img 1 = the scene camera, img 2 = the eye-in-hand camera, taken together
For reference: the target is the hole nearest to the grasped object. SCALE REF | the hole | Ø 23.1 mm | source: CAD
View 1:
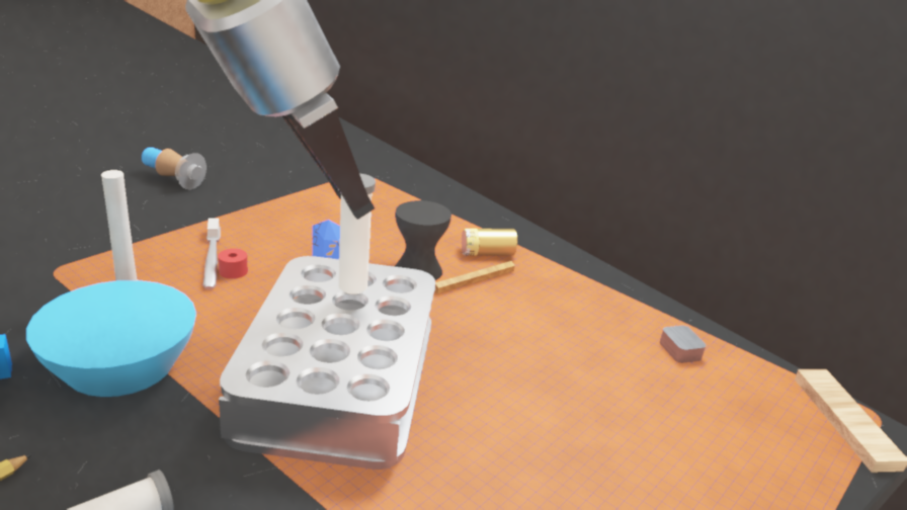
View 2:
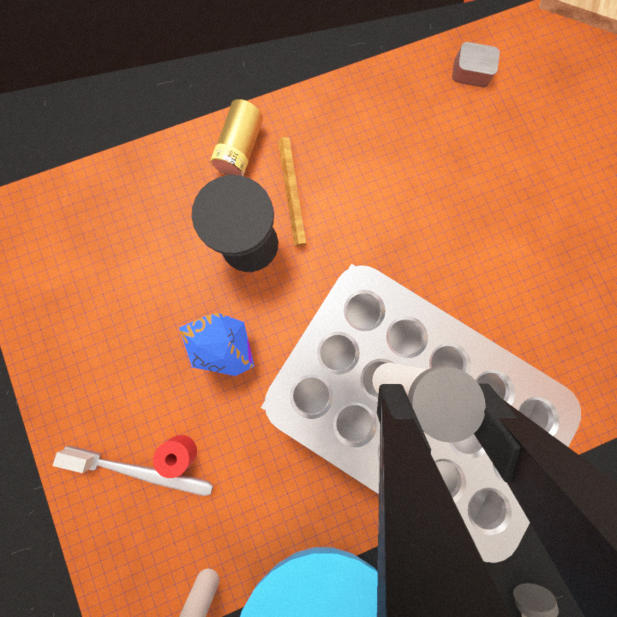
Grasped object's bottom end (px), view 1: [353, 287]
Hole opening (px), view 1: [350, 300]
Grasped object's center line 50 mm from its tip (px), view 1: [355, 226]
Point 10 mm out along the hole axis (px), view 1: [350, 288]
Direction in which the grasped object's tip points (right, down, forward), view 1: [-0.10, 0.88, 0.47]
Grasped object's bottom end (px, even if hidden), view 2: [389, 380]
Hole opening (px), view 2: [381, 380]
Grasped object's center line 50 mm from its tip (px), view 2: [416, 391]
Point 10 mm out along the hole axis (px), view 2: [385, 381]
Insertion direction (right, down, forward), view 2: [-0.02, 0.11, 0.99]
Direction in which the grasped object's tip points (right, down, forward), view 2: [-0.02, 0.12, 0.99]
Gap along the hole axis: 12.4 mm
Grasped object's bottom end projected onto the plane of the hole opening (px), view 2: [384, 378]
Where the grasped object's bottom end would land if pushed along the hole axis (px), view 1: [352, 301]
